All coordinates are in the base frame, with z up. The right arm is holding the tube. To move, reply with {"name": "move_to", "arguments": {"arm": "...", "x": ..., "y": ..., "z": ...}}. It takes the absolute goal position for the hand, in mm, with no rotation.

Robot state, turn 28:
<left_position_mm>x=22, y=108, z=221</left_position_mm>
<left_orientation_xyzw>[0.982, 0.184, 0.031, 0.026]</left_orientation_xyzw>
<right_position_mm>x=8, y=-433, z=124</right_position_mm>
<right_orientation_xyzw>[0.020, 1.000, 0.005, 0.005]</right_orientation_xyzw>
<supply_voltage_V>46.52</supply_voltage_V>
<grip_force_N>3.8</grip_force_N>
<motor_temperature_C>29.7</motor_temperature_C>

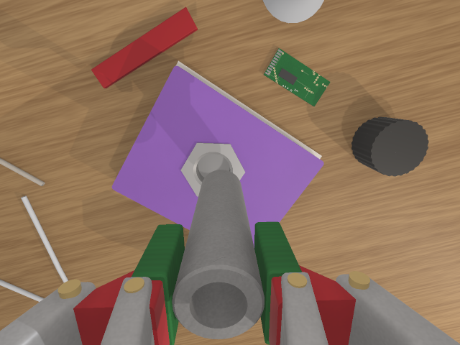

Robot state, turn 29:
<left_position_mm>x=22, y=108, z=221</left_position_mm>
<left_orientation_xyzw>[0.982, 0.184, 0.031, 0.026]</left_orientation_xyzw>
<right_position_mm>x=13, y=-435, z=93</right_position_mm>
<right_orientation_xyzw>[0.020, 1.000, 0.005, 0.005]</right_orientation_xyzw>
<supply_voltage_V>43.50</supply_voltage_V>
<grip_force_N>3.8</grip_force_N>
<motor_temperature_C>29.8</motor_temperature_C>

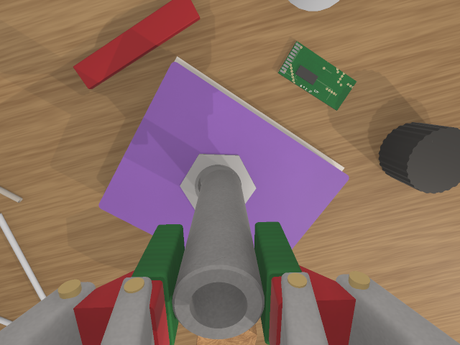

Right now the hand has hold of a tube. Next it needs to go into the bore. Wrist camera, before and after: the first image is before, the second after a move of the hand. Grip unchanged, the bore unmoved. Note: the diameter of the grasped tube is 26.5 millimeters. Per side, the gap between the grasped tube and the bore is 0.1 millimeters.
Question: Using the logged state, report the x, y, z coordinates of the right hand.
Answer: x=13, y=-435, z=93
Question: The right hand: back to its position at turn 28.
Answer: {"name": "move_to", "arguments": {"arm": "right", "x": 8, "y": -433, "z": 124}}
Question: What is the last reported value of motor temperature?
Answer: 29.8 C
